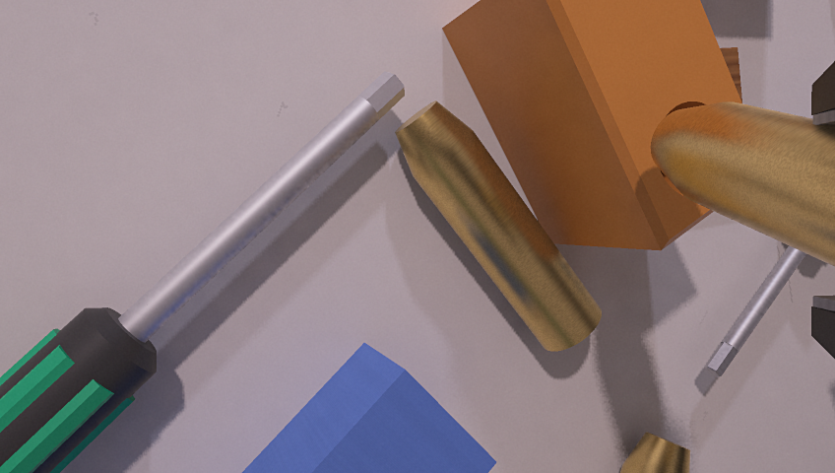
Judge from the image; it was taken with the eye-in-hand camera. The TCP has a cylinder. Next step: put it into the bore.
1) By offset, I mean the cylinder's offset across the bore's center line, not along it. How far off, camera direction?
14.3 mm too close to the camera.
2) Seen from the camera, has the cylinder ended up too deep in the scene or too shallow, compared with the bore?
Too shallow
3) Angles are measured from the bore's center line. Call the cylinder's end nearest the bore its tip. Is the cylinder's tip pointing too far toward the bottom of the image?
No
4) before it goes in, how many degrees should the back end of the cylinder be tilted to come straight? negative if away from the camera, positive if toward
-9.1°
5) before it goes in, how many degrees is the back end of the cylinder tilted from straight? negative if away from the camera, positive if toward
+9.1°
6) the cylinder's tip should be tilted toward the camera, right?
yes
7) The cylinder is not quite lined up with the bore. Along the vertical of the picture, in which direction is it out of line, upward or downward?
Upward
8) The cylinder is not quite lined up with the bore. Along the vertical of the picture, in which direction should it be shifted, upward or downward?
Downward
